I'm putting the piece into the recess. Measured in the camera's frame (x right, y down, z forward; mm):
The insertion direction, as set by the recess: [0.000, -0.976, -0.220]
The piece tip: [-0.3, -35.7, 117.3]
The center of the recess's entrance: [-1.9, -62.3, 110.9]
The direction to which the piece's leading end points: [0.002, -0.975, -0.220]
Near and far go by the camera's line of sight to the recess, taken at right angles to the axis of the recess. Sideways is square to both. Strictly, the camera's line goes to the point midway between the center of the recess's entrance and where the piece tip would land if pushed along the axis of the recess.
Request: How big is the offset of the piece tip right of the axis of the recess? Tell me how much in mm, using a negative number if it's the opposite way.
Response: 1.6

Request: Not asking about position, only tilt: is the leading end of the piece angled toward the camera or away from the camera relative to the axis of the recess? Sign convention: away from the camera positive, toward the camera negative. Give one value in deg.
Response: 0

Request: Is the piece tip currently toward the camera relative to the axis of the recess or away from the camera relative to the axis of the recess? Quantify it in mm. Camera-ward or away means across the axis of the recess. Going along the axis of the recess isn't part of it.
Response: away, 0.3 mm
